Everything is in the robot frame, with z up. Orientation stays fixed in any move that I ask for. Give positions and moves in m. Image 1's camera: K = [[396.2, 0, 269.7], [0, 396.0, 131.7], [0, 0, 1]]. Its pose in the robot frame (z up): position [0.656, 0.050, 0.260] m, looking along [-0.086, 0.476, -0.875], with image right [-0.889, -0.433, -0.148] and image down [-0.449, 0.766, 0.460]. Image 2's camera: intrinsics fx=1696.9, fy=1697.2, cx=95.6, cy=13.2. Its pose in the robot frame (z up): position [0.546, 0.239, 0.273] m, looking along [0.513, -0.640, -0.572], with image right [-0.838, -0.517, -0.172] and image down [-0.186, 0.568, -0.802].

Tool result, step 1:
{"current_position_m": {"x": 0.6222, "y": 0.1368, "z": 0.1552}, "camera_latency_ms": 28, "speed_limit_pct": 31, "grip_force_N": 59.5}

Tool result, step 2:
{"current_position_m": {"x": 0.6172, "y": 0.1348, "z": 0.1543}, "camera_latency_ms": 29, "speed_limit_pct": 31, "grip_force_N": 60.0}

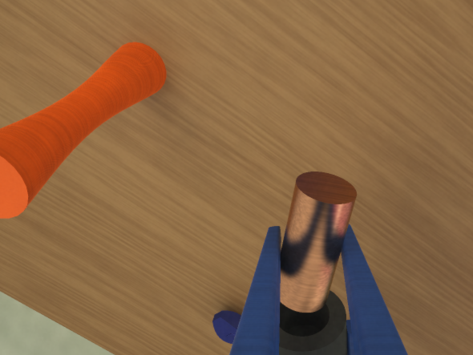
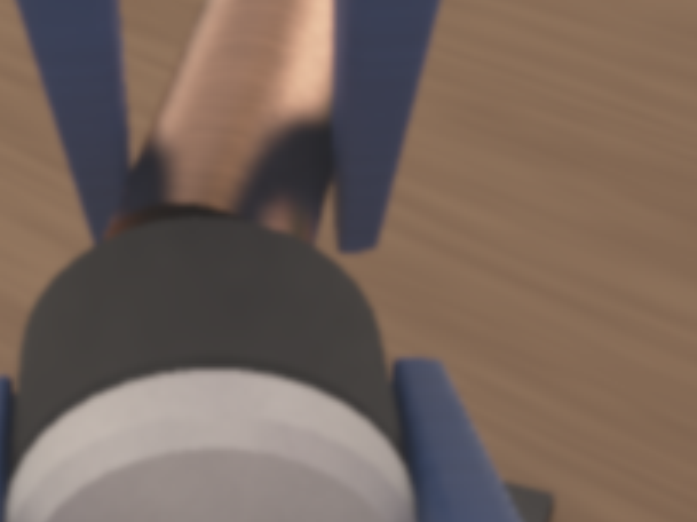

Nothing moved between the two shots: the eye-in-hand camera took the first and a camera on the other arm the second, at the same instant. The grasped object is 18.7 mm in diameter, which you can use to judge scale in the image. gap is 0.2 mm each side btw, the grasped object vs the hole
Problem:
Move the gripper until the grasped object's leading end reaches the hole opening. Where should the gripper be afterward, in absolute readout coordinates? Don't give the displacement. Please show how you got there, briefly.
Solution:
Now at {"x": 0.6172, "y": 0.1348, "z": 0.1543}
Move by {"x": -0.0054, "y": 0.0087, "z": 0.0011}
x: 0.6172 - 0.0054 = 0.6118
y: 0.1348 + 0.0087 = 0.1435
z: 0.1543 + 0.0011 = 0.1554
Final answer: {"x": 0.6118, "y": 0.1435, "z": 0.1554}
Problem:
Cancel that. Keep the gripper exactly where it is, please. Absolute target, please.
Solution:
{"x": 0.6172, "y": 0.1348, "z": 0.1543}
